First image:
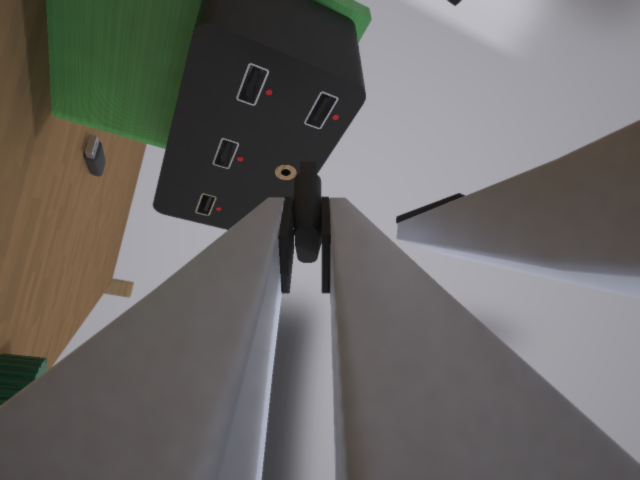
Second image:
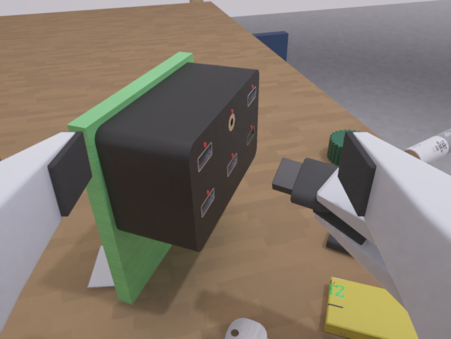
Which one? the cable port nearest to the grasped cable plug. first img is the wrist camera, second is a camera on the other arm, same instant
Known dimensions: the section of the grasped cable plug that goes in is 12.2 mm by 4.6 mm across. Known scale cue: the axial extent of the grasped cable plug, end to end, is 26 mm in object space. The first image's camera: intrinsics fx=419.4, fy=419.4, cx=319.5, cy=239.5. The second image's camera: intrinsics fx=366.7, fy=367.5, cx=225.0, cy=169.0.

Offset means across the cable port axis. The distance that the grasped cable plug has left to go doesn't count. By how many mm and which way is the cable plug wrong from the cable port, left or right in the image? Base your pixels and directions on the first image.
4.4 mm left
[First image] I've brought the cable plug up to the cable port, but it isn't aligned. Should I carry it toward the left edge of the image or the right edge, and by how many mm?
The right edge, 4.4 mm
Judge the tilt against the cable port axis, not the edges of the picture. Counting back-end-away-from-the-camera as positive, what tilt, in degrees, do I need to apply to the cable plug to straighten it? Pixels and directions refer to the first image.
6 degrees
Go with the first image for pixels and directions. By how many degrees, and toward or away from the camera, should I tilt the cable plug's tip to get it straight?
6 degrees, toward the camera.
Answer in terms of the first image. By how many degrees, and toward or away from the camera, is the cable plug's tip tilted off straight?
6 degrees, away from the camera.
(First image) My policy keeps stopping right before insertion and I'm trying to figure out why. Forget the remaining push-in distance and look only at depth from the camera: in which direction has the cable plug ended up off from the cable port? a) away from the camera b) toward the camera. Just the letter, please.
a
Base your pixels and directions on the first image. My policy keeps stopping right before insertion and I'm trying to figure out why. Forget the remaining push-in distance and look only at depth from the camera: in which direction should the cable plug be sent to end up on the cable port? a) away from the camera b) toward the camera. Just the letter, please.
b
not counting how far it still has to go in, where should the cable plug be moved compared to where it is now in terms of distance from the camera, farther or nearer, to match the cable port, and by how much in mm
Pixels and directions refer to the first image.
nearer, 1.2 mm
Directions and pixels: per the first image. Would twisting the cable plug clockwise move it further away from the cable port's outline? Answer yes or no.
No
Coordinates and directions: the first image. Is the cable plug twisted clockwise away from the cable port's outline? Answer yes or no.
No
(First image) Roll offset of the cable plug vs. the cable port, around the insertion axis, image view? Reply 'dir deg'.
ccw 25
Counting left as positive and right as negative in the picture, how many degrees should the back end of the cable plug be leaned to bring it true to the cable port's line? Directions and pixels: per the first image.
-2°
